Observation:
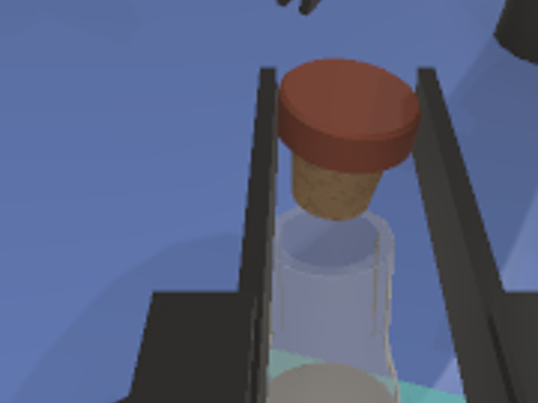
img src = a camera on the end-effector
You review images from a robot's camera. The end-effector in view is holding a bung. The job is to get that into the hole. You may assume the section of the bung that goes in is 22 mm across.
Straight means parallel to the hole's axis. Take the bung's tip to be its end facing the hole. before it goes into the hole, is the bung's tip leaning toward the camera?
no

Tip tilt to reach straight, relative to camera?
6° toward the camera.

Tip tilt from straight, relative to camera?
6° away from the camera.

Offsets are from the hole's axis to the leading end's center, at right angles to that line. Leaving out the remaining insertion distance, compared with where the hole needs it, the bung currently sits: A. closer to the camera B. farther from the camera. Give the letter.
B

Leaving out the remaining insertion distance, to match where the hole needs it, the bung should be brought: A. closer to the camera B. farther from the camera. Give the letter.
A

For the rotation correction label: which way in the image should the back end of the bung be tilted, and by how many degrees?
Left, 9°
